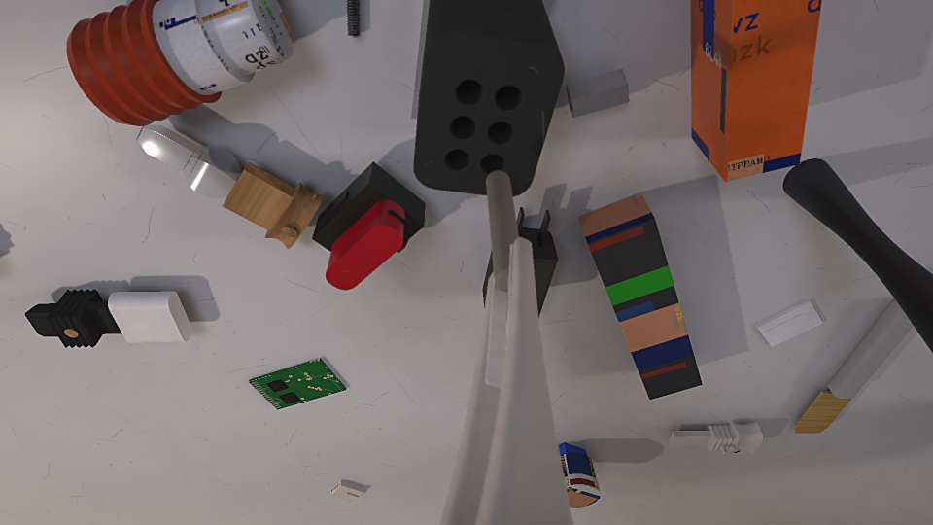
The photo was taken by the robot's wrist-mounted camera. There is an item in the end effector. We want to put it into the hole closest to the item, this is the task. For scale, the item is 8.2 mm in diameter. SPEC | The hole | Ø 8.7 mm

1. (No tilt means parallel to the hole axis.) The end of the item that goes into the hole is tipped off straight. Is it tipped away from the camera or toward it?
away

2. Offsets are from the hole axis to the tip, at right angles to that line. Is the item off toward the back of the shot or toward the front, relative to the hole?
Toward the front

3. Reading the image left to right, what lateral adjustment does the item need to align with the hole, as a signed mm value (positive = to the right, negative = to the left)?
-1.2 mm

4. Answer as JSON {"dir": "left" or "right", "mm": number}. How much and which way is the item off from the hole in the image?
{"dir": "right", "mm": 1.2}

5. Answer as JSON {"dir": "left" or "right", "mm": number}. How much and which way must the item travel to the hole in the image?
{"dir": "left", "mm": 1.2}
